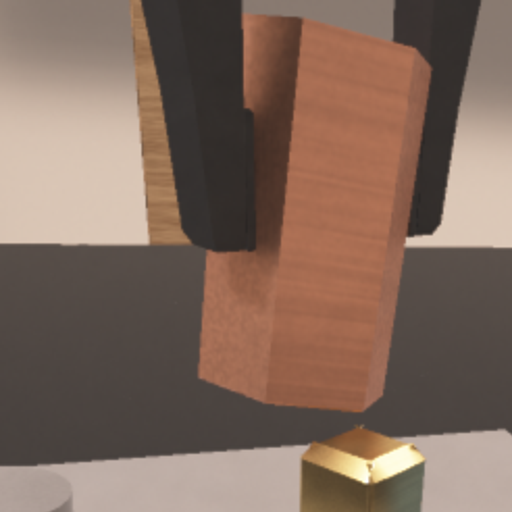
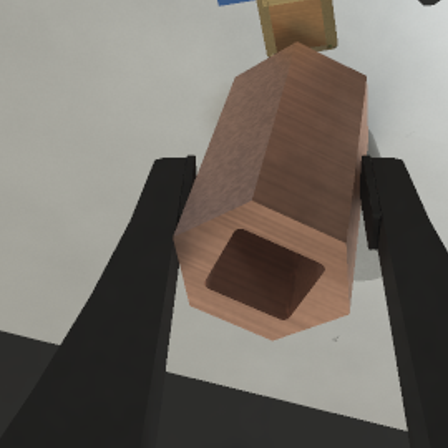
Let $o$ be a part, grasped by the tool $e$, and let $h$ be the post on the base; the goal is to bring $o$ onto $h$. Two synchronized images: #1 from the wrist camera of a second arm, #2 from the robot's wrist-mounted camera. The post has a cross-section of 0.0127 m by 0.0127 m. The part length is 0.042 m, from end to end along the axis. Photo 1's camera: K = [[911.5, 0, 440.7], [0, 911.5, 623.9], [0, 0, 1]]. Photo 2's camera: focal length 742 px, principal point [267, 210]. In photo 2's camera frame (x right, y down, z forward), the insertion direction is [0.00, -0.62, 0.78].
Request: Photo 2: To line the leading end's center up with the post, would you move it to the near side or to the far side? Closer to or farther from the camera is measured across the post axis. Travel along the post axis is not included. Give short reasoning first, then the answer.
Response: Photo 2: leading end at [302, 108], post at [298, 26]
Photo 1: leading end at [294, 388], post at [364, 443]
Let g be the gap along the axis, d the offset away from photo 2's camera, and s the offset to the right in photo 2
s ≈ -0.2 mm
In photo 2 it looks 14.3 mm out along the axis: 0.42 g + 0.91 d = 14.3
In photo 1 it looks 7.1 mm out along the axis: 0.93 g + 0.25 d - 0.27 s = 7.1
Solving: g = 3.8 mm, d = 13.9 mm
Answer: near side
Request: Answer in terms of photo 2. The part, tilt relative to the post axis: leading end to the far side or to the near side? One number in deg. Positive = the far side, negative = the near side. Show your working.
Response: If it were straight, the part would be seen about 31° from end-on
It's seen about 33° from end-on
Its back end leans 33 - 31 = 2° to the far side, so its leading end points to the near side
Answer: -2
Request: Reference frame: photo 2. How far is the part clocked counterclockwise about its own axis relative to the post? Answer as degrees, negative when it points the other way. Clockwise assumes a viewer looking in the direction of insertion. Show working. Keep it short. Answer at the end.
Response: Across its leading end, its midline runs from [239, 78] to [364, 137]
Matched to the post, that would run from [235, 112] to [372, 104]
So it's rolled about 34° clockwise
Answer: -34
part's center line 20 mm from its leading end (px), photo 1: [310, 236]
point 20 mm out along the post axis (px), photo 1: [370, 290]
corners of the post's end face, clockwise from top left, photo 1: [309, 442], [358, 424], [418, 444], [370, 465]
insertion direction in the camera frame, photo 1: [-0.09, 0.84, 0.53]
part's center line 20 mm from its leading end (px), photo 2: [286, 176]
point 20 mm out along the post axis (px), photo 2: [302, 83]
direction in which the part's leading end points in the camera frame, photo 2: [0.16, -0.64, 0.75]
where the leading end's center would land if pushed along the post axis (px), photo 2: [302, 97]
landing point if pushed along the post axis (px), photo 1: [294, 414]
